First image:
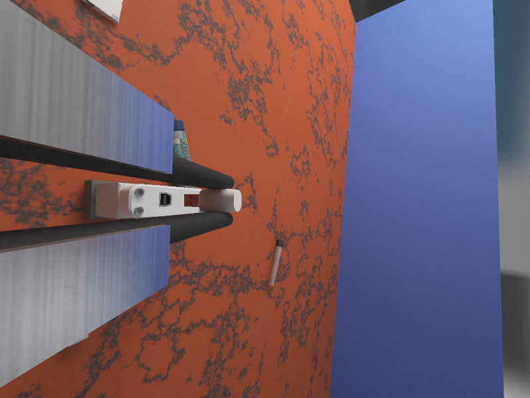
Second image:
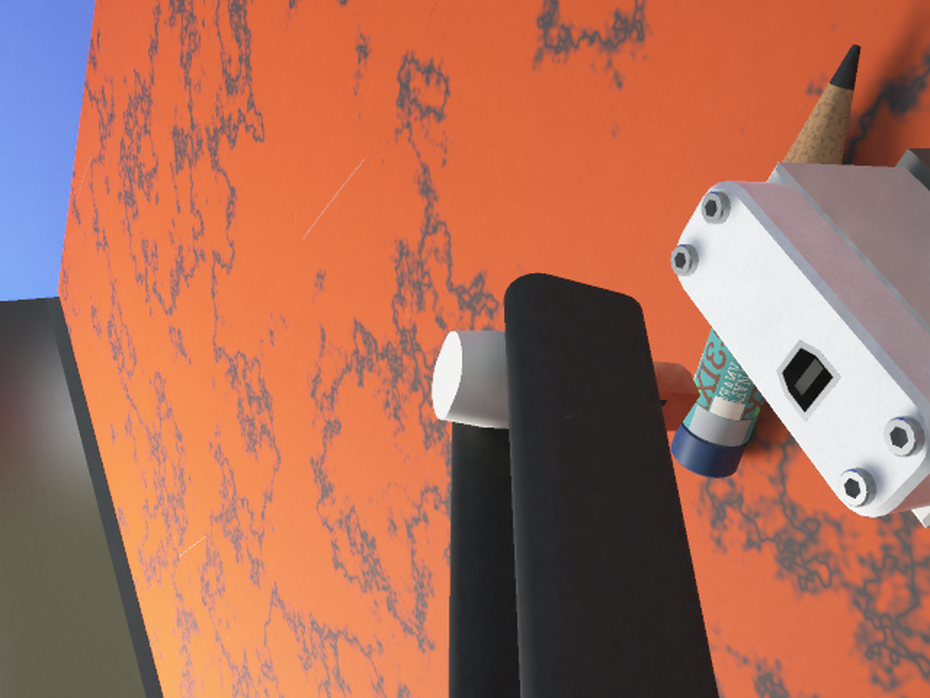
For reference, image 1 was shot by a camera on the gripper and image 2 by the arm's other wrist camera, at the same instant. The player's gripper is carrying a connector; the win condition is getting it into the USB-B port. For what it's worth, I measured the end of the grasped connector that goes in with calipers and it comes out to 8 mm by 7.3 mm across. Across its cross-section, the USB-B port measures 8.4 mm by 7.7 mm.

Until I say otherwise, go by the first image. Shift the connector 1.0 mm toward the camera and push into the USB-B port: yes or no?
No. That move goes the wrong way. Tilt the connector's back end 13° toward the camera, pivoting on its tip. Shift the connector 1.0 mm away from the camera. Then guide it straight in.
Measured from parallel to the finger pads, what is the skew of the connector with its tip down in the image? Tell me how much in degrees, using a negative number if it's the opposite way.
+1
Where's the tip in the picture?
(187, 200)
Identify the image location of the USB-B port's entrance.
(165, 199)
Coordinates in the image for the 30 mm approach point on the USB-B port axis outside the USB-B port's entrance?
(192, 200)
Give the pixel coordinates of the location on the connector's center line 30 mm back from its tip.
(228, 200)
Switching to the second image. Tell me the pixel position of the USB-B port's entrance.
(805, 377)
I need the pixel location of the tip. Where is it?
(681, 394)
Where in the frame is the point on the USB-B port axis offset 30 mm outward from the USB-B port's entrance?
(658, 392)
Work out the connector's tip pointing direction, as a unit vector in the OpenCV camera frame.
[0.94, 0.09, 0.33]
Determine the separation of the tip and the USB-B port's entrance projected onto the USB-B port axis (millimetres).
26.3 mm
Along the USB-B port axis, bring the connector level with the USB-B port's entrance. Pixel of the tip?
(809, 381)
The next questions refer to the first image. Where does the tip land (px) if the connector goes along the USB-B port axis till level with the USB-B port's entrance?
(164, 199)
